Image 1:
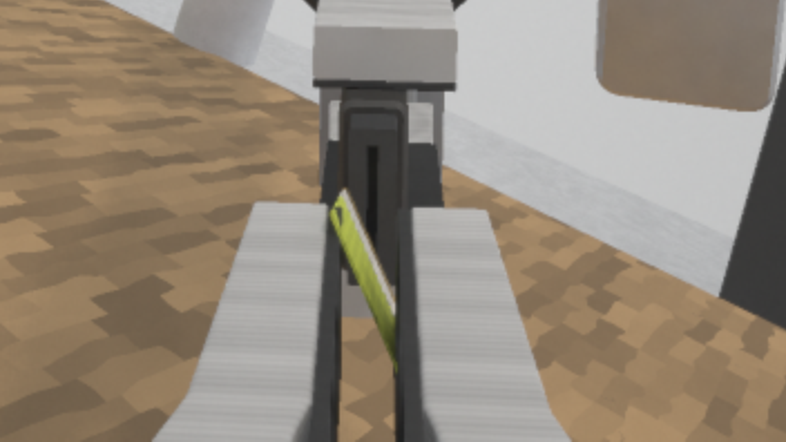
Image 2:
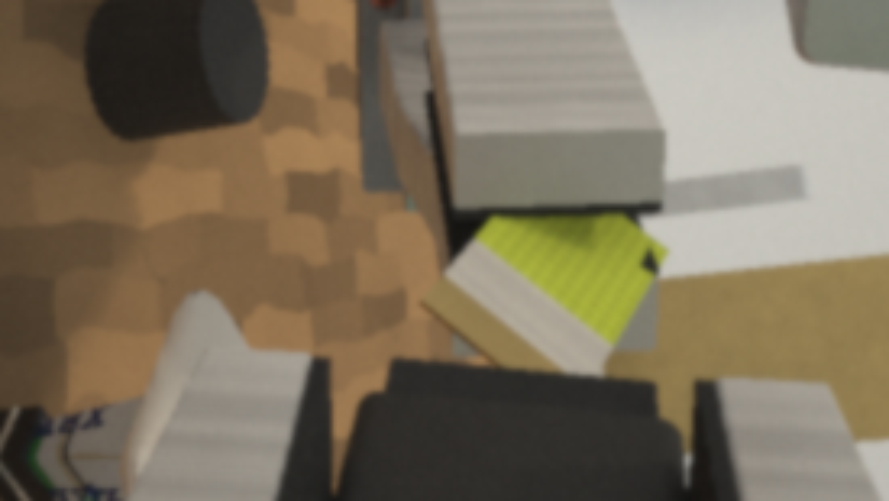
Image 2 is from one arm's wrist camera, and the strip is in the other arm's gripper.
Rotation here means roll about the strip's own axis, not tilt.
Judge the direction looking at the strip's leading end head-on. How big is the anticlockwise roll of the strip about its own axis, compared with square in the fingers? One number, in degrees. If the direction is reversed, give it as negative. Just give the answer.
-26
